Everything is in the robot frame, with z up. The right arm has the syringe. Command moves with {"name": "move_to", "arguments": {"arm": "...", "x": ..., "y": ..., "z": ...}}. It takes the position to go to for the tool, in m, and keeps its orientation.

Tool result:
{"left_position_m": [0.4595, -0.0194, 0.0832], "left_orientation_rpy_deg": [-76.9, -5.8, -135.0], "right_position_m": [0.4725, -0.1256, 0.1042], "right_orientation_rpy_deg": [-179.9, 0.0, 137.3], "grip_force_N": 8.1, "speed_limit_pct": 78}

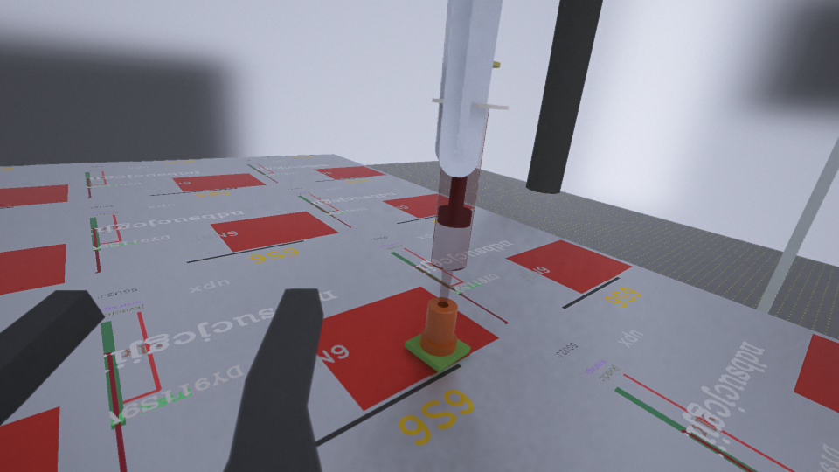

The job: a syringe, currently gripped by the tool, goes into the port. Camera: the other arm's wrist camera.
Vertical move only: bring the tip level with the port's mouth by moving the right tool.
{"name": "move_to", "arguments": {"arm": "right", "x": 0.4725, "y": -0.1256, "z": 0.1034}}

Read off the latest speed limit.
78%
